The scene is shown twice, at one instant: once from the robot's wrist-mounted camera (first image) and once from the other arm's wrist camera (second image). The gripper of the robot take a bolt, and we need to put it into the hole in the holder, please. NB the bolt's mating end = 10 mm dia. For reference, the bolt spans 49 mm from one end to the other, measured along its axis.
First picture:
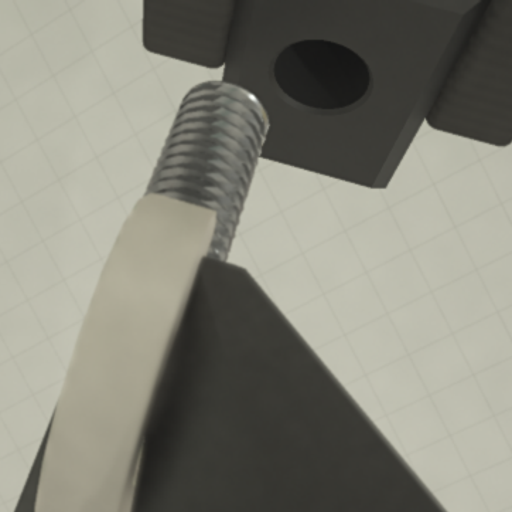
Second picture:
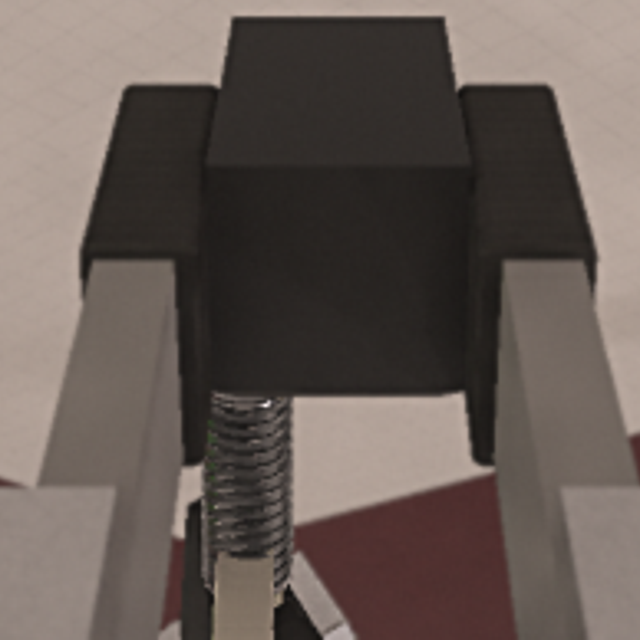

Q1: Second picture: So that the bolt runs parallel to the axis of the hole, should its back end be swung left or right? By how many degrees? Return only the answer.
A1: right, 1°
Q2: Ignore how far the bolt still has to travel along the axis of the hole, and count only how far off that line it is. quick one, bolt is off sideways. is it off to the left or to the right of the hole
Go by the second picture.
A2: to the left
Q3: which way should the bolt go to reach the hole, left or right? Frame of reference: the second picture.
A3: right
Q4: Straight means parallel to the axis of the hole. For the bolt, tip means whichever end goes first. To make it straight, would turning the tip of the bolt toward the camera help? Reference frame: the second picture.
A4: Yes
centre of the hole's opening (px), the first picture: (319, 79)
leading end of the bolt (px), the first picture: (224, 115)
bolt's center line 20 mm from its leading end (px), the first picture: (172, 261)
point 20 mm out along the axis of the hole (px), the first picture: (276, 233)
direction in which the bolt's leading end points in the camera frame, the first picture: [0.29, -0.84, 0.46]
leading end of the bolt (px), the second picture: (247, 379)
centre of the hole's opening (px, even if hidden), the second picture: (329, 316)
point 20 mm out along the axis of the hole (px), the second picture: (329, 476)
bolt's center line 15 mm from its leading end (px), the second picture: (247, 508)
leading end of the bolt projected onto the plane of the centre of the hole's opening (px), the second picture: (245, 316)
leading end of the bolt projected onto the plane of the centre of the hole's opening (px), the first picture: (243, 59)
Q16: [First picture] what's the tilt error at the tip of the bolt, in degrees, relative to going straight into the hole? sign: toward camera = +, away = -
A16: -7°
